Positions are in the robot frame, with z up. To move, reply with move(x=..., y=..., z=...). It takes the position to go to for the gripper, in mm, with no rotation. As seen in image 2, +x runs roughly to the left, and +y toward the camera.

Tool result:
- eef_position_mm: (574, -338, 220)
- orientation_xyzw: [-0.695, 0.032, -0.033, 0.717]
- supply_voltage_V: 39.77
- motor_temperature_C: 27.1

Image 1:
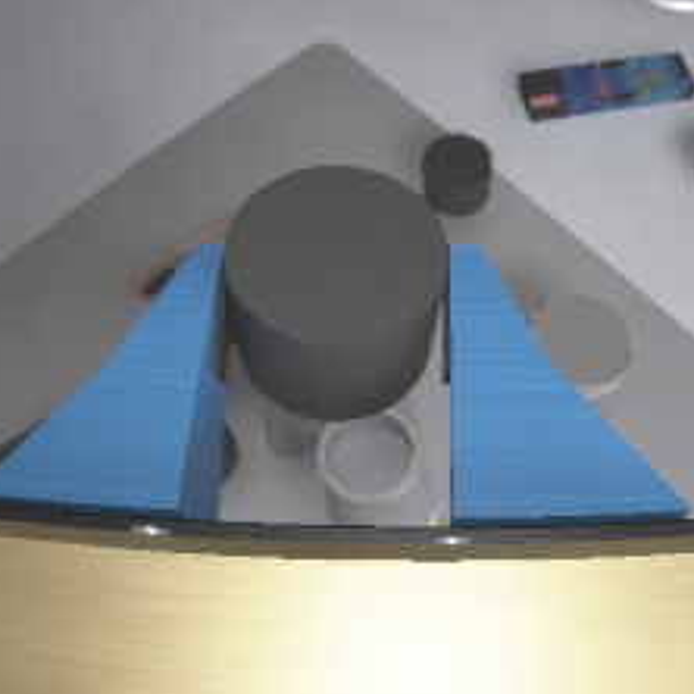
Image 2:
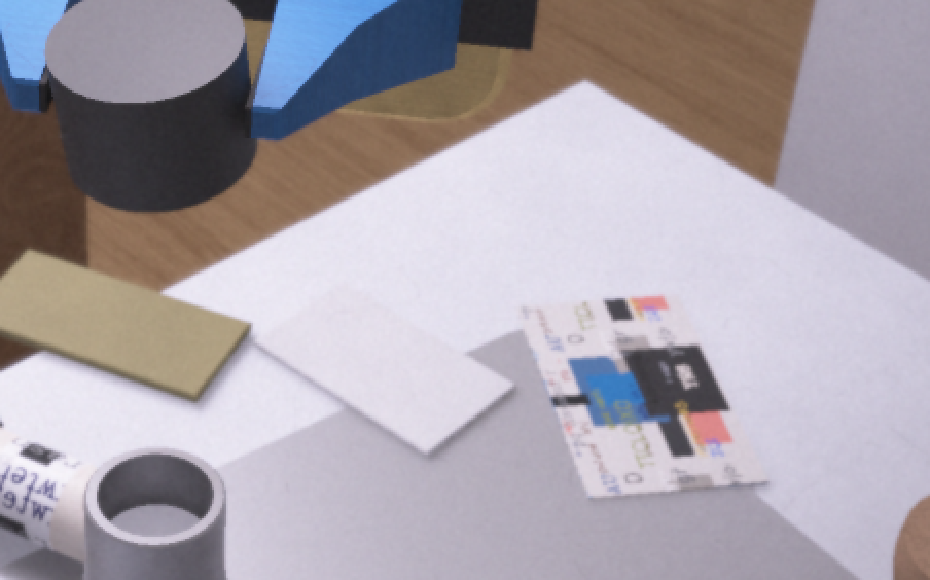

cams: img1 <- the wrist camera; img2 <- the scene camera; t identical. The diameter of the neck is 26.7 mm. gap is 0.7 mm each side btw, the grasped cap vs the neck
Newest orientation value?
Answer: [-0.695, 0.032, -0.033, 0.717]
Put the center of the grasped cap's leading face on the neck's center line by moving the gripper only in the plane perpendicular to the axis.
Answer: move(x=575, y=-334, z=220)
